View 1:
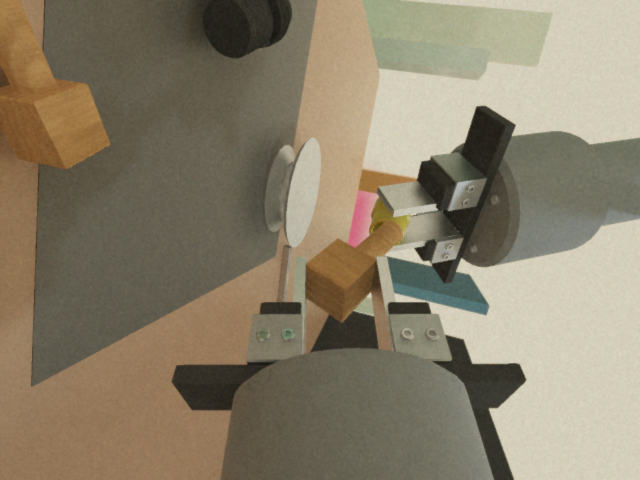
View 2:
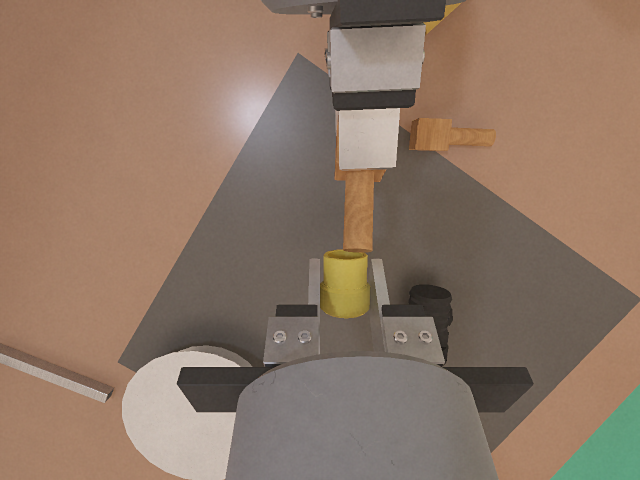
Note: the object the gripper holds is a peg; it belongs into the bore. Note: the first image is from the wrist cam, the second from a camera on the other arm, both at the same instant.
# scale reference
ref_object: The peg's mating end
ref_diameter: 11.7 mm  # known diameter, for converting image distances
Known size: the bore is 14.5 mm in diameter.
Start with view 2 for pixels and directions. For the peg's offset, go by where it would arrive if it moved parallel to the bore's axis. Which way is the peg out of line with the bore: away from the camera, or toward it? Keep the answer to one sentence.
It is out of line toward the camera.
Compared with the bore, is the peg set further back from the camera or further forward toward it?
Further forward
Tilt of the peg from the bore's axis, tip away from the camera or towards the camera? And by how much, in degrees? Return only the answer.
towards, 22°
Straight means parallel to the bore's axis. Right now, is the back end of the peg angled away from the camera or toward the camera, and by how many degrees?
Away from the camera, 22 degrees
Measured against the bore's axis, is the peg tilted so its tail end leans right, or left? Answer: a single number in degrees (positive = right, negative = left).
+1
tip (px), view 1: (392, 231)
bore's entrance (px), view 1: (385, 233)
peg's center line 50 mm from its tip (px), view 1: (330, 287)
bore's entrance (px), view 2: (345, 254)
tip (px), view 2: (357, 250)
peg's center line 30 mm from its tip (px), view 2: (359, 179)
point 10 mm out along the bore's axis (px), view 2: (345, 230)
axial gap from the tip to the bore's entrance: 2.3 mm
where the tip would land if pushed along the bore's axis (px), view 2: (357, 256)
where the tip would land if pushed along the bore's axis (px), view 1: (393, 228)
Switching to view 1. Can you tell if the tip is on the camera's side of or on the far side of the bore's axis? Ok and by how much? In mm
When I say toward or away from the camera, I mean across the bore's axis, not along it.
camera's side, 4.8 mm
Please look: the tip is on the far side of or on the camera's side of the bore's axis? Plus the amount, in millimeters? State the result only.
camera's side, 4.8 mm
